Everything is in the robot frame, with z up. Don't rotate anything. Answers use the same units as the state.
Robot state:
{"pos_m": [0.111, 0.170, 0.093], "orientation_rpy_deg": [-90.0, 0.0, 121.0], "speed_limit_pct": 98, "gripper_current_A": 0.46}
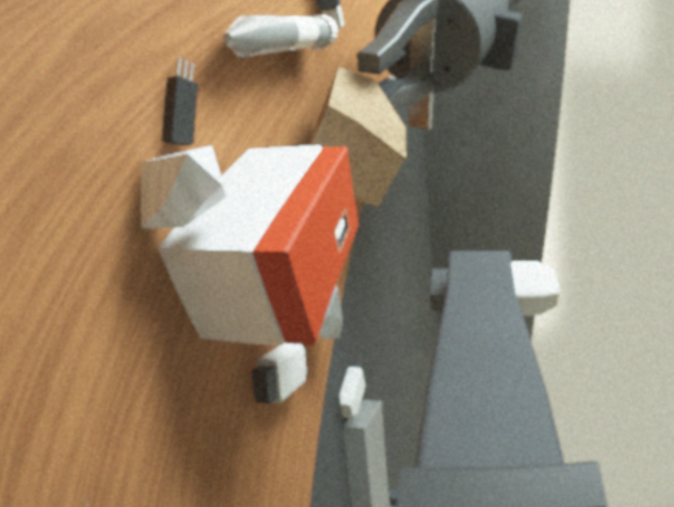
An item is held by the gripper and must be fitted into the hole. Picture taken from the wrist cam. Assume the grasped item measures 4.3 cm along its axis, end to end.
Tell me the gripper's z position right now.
0.093

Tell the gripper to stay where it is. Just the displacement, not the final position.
[0.000, 0.000, 0.000]

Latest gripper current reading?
0.46 A
